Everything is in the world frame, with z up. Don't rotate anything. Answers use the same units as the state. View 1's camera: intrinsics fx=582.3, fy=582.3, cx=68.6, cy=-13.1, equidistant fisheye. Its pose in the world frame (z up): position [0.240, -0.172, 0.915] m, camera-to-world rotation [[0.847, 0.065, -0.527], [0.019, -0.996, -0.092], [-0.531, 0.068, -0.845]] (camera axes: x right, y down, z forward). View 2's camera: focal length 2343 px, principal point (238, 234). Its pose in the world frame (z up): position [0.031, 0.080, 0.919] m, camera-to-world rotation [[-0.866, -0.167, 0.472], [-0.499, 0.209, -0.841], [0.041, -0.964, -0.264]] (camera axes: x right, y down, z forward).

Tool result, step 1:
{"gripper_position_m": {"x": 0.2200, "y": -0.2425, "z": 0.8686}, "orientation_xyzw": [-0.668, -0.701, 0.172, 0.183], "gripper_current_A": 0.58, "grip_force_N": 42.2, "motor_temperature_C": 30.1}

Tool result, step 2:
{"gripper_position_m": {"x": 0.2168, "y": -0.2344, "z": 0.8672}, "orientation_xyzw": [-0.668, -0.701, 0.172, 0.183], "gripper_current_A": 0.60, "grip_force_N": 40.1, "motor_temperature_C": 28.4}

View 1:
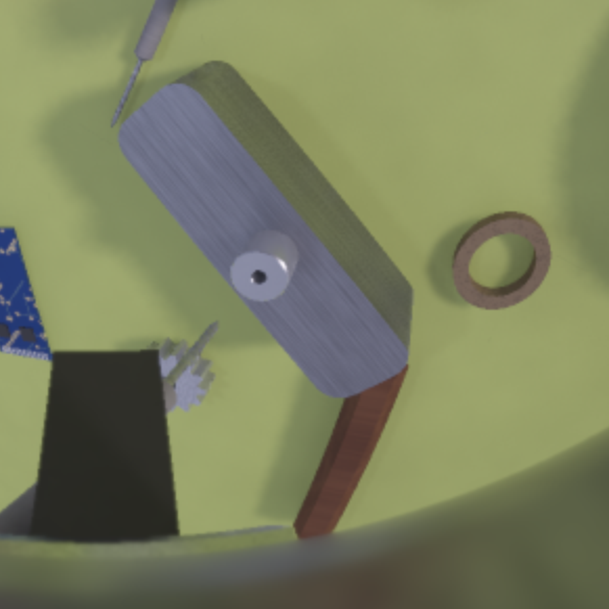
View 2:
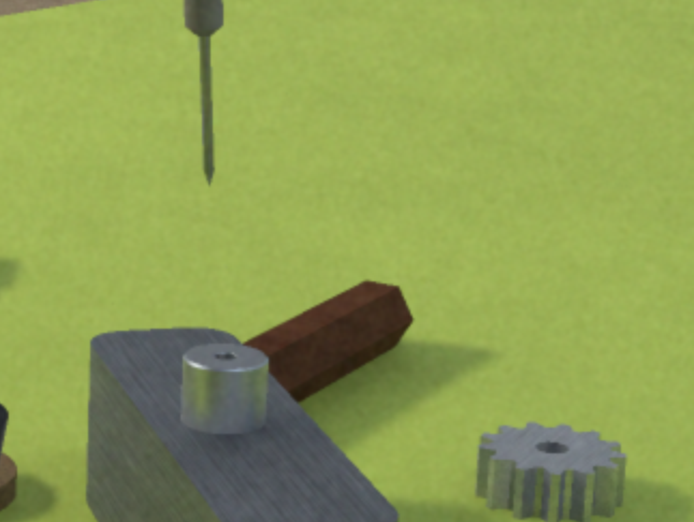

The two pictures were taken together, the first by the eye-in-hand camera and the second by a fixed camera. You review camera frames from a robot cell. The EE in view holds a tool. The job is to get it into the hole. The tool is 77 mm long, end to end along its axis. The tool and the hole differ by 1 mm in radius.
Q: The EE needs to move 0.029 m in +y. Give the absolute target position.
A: {"x": 0.2168, "y": -0.2054, "z": 0.8672}
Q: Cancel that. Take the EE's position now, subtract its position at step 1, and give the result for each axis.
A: {"x": -0.0032, "y": 0.0081, "z": -0.0014}
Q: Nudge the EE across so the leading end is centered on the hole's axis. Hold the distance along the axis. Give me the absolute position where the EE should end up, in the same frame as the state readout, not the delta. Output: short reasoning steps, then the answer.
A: Now at {"x": 0.2168, "y": -0.2344, "z": 0.8672}
Move by {"x": 0.0004, "y": -0.0086, "z": 0.0000}
x: 0.2168 + 0.0004 = 0.2172
y: -0.2344 - 0.0086 = -0.2430
z: 0.8672 + 0.0000 = 0.8672
So: {"x": 0.2172, "y": -0.2430, "z": 0.8672}
